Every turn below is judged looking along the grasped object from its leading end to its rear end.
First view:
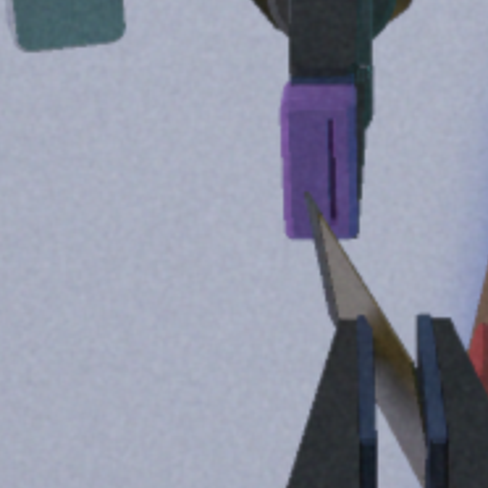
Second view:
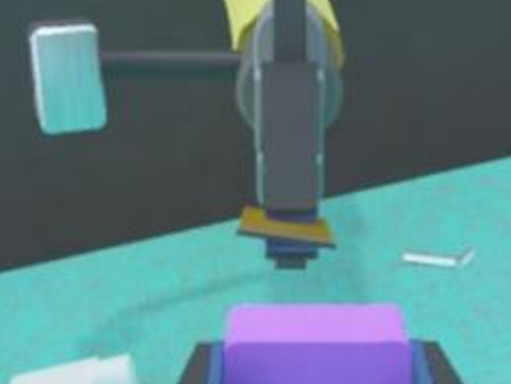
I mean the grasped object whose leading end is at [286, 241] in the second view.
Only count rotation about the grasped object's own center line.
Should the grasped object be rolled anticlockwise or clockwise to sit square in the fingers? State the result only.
Anticlockwise
